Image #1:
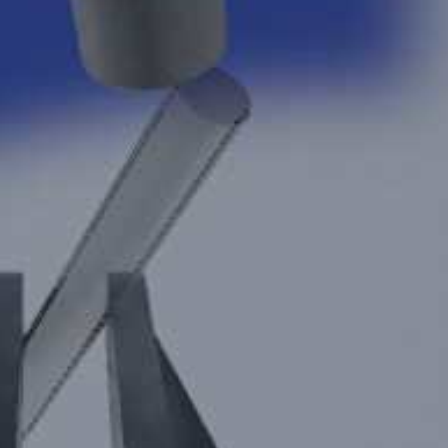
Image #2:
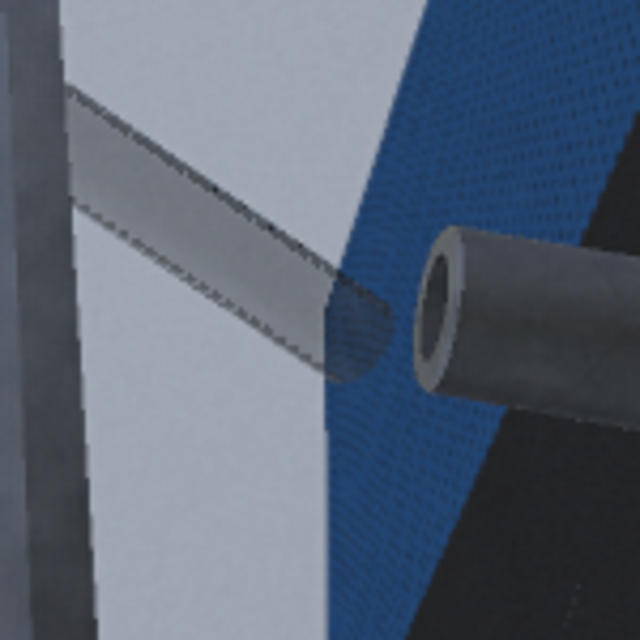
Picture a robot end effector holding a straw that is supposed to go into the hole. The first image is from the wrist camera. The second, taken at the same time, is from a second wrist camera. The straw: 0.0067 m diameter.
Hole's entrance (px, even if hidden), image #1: (154, 51)
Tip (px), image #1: (213, 94)
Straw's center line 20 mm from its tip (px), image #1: (120, 240)
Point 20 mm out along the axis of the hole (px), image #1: (178, 236)
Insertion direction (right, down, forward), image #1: [-0.18, -0.71, -0.68]
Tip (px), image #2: (360, 342)
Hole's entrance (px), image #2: (433, 307)
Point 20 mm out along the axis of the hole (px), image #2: (140, 256)
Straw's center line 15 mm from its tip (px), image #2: (195, 230)
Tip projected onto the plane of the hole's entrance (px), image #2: (417, 352)
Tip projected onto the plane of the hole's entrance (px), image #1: (209, 52)

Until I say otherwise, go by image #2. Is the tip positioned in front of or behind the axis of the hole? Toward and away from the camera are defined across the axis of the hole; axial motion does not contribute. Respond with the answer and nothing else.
Behind

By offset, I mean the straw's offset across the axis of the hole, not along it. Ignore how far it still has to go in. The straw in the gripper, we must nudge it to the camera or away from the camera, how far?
To the camera, 3.1 mm.

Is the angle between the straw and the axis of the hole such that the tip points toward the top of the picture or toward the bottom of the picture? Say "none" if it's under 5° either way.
Down

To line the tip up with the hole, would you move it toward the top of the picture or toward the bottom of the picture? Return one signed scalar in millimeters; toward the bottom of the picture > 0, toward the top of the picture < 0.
-3.3

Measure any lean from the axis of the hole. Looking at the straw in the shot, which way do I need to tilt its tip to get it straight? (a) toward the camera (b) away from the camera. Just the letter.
a
